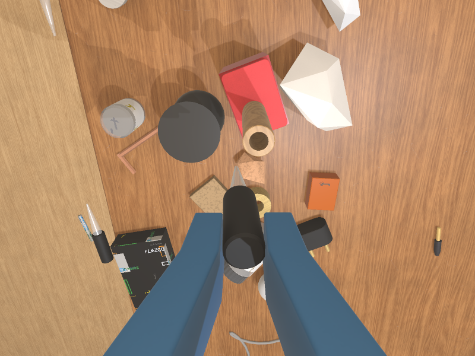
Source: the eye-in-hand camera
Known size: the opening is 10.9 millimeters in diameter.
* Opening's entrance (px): (258, 141)
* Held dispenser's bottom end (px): (236, 167)
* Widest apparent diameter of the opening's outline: 19 px
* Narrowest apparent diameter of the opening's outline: 19 px
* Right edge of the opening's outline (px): (268, 140)
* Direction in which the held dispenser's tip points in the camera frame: [-0.03, -0.39, 0.92]
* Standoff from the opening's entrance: 4.6 mm
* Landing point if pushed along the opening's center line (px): (236, 164)
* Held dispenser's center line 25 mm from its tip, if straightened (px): (235, 185)
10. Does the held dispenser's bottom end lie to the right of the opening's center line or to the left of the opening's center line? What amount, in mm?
Left, 13.3 mm
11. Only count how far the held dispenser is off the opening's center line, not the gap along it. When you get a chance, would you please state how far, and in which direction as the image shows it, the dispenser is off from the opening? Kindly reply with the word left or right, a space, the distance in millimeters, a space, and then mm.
left 13.3 mm
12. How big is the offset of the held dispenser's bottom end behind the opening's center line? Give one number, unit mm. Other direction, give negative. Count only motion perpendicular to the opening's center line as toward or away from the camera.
13.2
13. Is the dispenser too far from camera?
Yes
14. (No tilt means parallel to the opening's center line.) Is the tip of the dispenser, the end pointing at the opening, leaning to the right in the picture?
No
